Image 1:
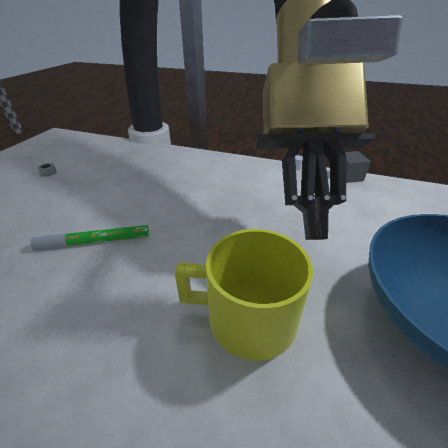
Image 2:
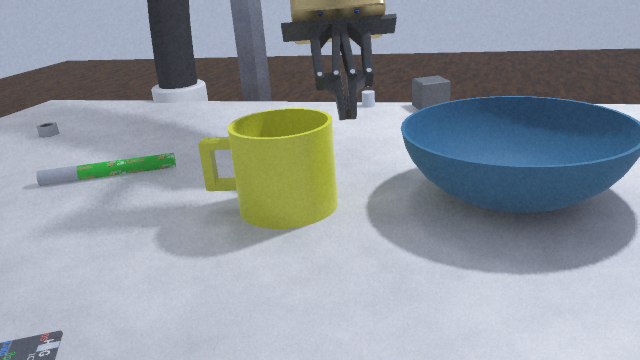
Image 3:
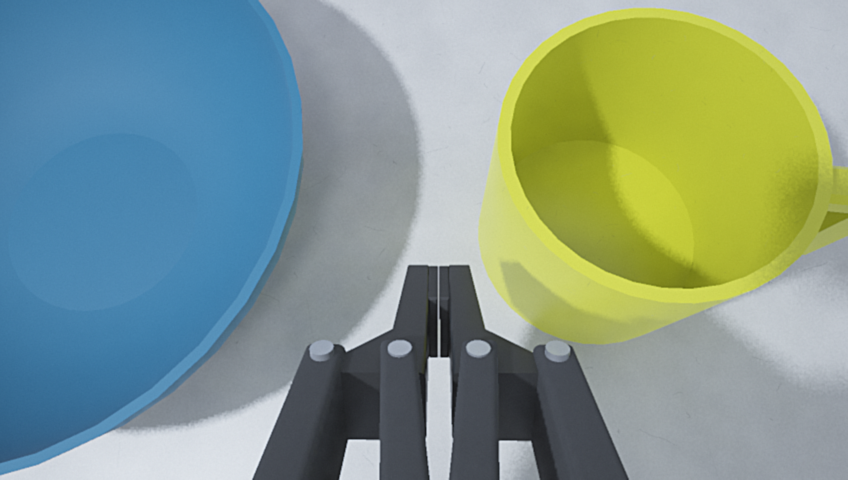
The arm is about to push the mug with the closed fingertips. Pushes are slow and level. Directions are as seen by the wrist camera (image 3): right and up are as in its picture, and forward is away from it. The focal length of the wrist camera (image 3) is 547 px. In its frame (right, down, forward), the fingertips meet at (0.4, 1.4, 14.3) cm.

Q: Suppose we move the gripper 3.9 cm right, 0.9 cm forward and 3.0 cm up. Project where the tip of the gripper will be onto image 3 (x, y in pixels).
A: (577, 182)

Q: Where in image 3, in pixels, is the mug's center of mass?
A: (627, 207)

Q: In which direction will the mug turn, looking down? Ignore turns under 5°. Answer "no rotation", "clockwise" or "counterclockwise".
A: clockwise
